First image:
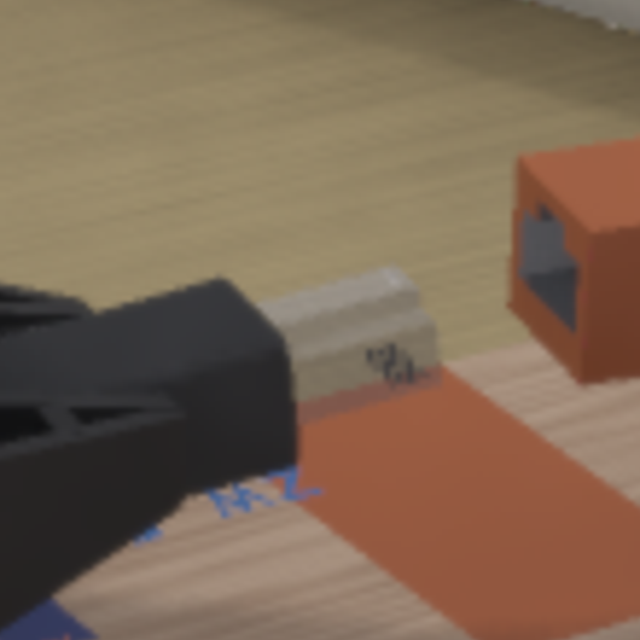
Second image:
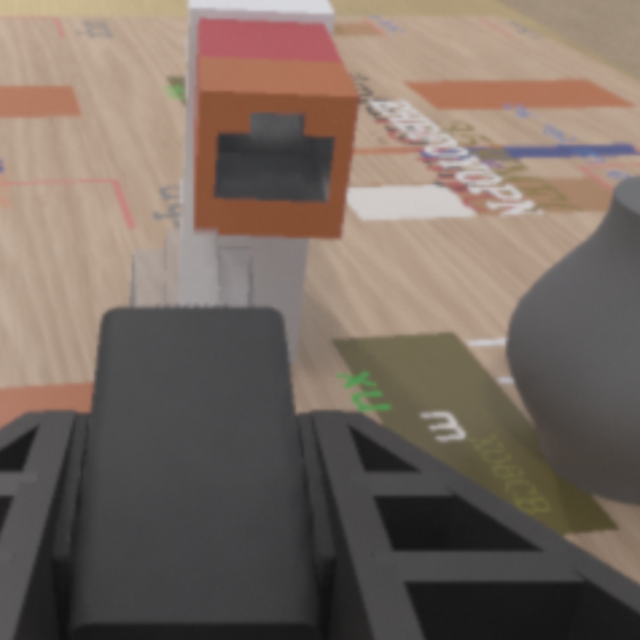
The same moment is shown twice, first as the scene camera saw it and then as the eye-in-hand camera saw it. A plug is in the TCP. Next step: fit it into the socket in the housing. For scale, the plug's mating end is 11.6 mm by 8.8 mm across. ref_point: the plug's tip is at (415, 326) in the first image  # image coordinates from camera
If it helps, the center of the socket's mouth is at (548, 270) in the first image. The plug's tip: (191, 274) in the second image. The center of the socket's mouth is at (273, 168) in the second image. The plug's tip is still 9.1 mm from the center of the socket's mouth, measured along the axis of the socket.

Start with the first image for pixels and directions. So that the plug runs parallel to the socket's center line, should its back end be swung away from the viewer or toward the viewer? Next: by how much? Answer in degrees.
Toward, 3°
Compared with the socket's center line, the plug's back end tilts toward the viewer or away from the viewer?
Away
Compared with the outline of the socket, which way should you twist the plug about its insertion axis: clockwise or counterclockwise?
Twist it clockwise.
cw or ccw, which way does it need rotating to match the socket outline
cw
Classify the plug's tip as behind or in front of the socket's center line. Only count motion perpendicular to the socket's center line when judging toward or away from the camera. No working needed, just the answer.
Behind
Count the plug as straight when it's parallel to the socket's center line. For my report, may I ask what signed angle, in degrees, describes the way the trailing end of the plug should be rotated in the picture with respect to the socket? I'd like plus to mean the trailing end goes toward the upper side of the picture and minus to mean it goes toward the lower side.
+7°
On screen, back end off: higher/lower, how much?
Lower, 7°
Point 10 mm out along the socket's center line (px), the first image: (446, 286)
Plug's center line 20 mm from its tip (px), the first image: (213, 384)
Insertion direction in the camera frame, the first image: [0.96, -0.14, 0.24]
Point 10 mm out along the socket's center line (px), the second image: (280, 203)
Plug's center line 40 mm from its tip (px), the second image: (193, 579)
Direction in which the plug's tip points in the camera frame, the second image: [-0.01, -0.65, 0.76]
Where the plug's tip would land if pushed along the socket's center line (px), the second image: (191, 239)
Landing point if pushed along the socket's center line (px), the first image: (506, 312)
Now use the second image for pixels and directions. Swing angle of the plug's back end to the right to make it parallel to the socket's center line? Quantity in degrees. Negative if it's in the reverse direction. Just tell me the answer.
0
